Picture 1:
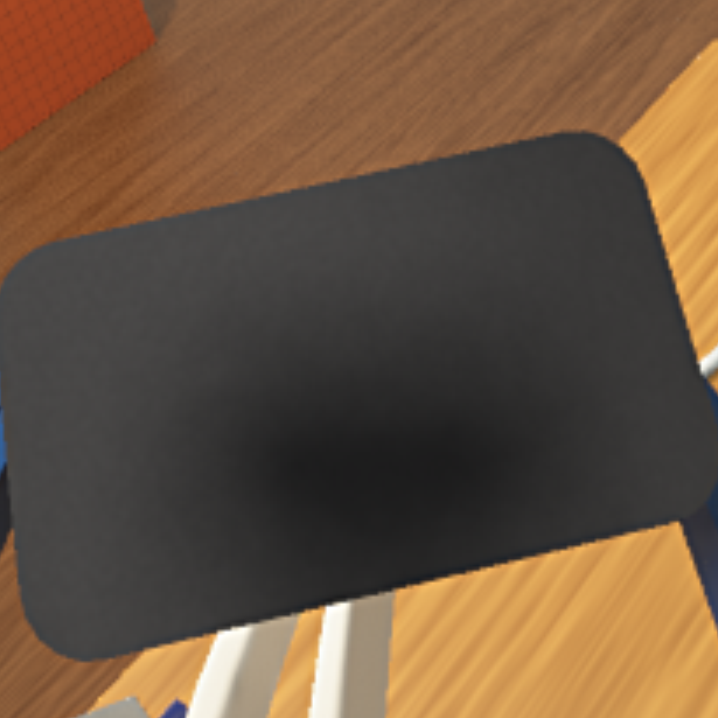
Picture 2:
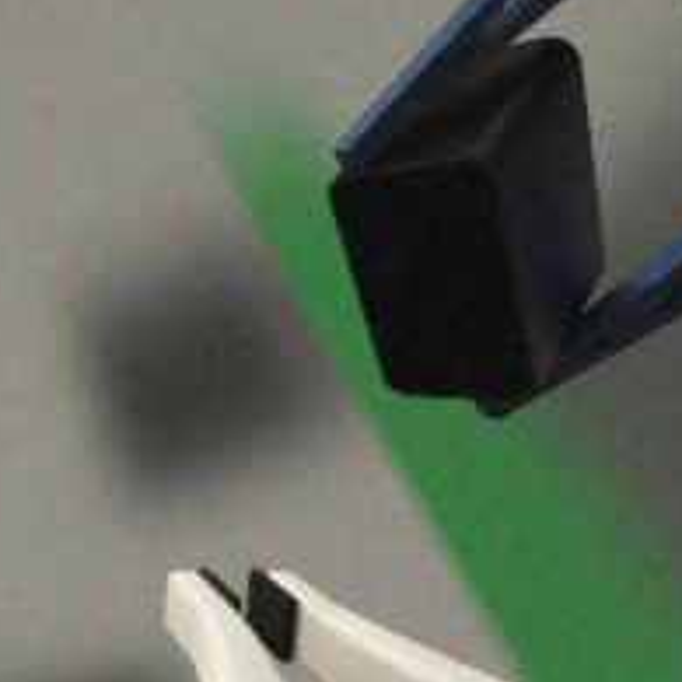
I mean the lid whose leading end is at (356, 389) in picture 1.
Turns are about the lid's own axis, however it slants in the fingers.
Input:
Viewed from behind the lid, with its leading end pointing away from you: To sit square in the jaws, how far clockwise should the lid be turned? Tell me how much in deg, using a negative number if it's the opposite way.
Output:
14

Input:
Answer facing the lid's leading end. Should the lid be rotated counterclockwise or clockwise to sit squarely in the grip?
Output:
Counterclockwise
